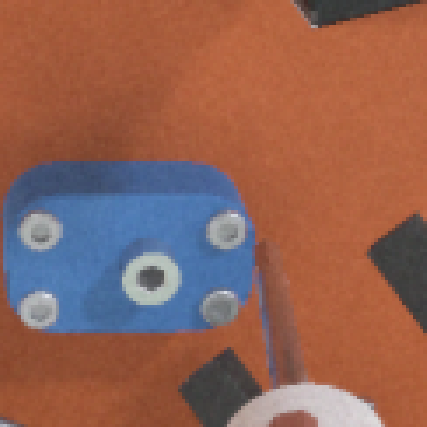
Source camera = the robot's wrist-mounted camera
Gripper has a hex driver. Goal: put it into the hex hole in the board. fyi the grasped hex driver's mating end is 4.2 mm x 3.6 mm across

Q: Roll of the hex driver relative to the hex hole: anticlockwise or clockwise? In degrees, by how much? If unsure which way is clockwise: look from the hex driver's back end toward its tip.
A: Hard to tell from this view: somewhere between 4° clockwise and 31° anticlockwise. A closer look or another angle would help.
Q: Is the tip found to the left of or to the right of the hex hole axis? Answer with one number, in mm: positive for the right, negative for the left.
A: +17.5
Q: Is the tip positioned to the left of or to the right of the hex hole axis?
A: Right
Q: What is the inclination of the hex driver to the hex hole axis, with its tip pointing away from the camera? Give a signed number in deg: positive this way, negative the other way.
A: +5
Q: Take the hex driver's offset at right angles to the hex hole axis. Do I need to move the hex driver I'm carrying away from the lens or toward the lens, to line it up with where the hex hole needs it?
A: I need to move it away from the lens.
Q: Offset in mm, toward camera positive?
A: 10.2 mm
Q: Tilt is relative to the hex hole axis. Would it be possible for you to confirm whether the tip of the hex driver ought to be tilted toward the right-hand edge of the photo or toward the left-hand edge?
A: It ought to be tilted toward the left-hand edge.
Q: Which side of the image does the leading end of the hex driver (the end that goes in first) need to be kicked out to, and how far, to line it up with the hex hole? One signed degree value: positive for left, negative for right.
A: 6°
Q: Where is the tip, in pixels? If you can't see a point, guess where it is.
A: [266, 251]
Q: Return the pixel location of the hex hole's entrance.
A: [151, 279]
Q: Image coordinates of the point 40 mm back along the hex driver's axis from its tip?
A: [289, 383]
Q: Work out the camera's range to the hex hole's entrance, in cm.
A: 22.1 cm
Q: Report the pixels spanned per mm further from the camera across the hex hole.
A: 5.6
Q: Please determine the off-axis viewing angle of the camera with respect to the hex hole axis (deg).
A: 27°
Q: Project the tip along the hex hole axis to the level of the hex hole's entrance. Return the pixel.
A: [237, 186]
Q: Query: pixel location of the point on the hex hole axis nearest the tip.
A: [171, 352]
